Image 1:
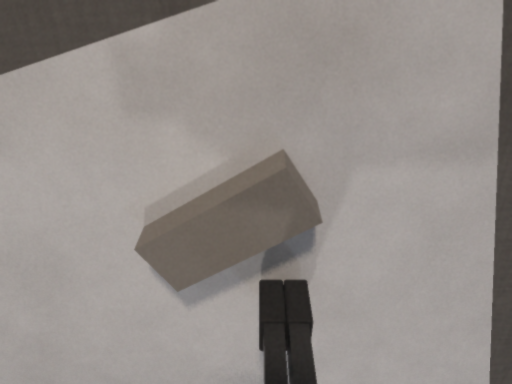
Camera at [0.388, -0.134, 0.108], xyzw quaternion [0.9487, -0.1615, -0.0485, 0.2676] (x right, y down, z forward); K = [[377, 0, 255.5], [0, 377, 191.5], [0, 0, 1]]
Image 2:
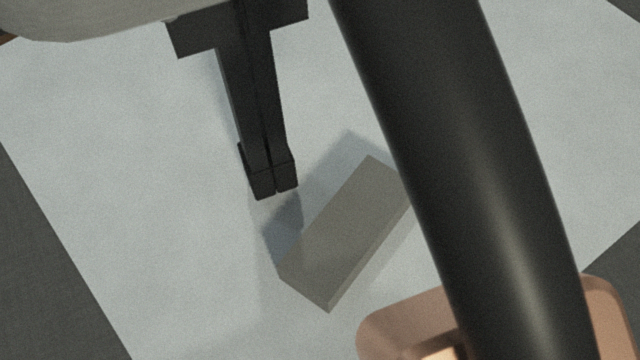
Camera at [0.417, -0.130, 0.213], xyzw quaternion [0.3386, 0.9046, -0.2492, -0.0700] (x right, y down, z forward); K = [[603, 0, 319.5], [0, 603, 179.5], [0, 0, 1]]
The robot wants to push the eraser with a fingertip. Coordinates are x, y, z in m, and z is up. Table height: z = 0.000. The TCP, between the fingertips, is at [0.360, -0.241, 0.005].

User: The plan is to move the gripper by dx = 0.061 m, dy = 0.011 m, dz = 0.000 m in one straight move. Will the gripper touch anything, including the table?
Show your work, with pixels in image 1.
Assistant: Path of the gripper's tip: [282, 294] to [443, 230]
Height above the table: 0.005 m to 0.005 m
Nothing is in the way.
Answer: No
